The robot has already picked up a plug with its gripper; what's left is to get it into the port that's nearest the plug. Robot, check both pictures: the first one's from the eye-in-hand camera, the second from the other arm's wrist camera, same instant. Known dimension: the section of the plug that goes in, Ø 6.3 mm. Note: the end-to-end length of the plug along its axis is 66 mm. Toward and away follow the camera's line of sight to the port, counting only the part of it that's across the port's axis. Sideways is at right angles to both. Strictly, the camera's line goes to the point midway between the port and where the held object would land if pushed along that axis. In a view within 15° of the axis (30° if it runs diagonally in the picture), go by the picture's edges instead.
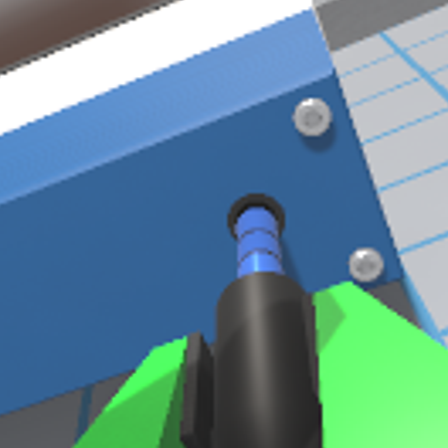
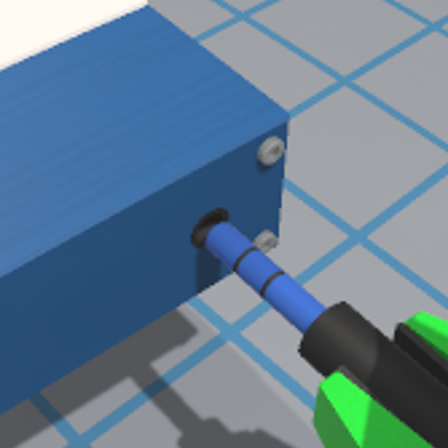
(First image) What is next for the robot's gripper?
It's lined up and straight, so slide it straight in.
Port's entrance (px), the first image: (256, 220)
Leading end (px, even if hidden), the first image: (256, 224)
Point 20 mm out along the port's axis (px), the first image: (259, 277)
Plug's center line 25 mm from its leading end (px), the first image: (262, 297)
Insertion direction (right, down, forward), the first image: [0.00, -0.50, 0.87]
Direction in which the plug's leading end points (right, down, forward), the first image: [-0.01, -0.49, 0.87]
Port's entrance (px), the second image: (210, 227)
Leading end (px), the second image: (215, 232)
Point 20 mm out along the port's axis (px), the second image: (279, 292)
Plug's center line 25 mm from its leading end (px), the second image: (305, 312)
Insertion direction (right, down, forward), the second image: [-0.65, -0.58, 0.49]
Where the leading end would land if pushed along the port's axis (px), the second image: (209, 228)
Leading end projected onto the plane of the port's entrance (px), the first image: (256, 220)
